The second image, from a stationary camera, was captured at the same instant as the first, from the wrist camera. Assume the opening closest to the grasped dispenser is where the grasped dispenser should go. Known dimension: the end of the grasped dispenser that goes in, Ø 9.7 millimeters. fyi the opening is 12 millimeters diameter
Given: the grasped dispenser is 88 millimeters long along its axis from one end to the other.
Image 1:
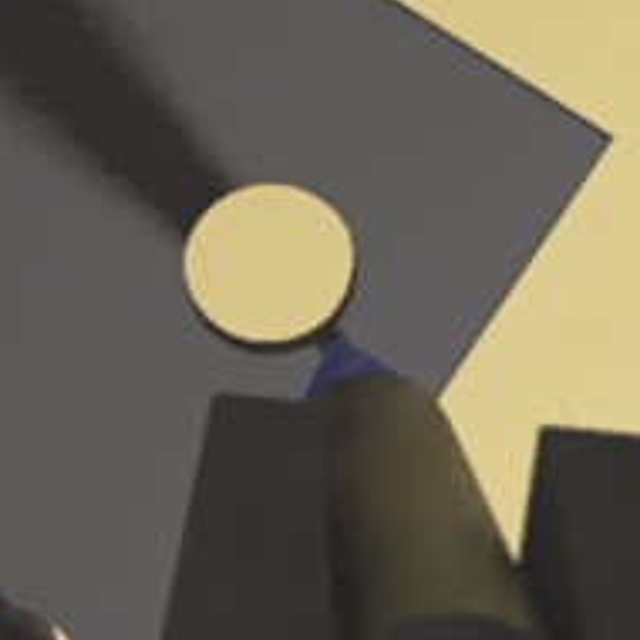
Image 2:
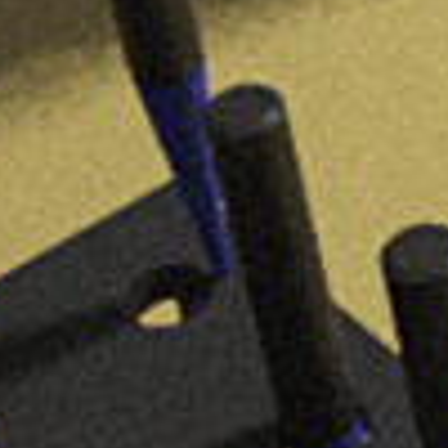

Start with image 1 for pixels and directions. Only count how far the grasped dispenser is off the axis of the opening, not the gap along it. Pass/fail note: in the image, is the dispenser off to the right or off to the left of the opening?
Off to the right
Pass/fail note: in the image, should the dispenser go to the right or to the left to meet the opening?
To the left
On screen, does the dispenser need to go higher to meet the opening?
Yes
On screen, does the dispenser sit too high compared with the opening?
No
